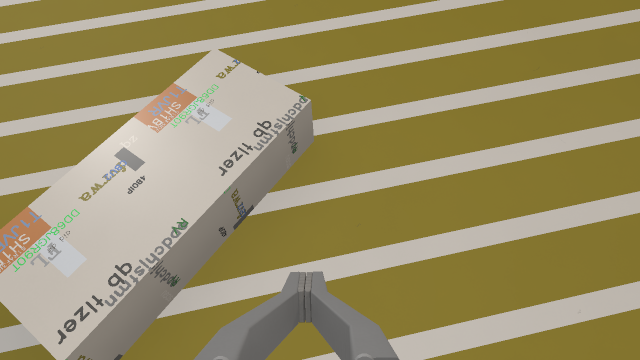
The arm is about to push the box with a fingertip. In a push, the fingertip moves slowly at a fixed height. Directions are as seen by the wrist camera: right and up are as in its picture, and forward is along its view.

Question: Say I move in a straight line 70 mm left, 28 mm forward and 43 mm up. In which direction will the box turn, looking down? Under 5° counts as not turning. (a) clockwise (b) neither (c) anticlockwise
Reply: b

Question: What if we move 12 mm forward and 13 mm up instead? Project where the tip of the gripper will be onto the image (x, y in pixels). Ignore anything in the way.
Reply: [307, 248]

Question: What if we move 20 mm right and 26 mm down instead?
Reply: [358, 352]

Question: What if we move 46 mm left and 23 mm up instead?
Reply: [190, 228]
